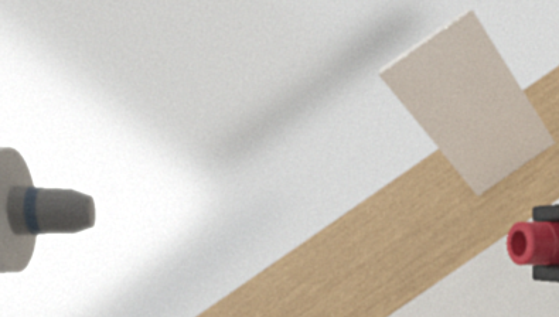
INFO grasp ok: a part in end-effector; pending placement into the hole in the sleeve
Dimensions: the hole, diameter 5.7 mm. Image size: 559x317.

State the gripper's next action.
Swing the part's tail end 7° nearer to the camera, pivoting on its tip. Shift the part 3.5 mm toward the bottom of the picture and 2.0 mm further from the camera. Then guide it straight in.
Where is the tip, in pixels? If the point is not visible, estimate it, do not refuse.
(92, 211)
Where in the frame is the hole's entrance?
(518, 243)
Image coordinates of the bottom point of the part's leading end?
(93, 228)
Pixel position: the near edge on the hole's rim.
(527, 243)
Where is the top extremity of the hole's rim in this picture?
(518, 230)
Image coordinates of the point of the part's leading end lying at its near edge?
(88, 211)
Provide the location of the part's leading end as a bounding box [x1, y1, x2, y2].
[88, 194, 96, 228]
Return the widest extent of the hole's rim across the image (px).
27
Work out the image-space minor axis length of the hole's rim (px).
17
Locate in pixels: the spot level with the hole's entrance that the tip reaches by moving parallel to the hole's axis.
(524, 226)
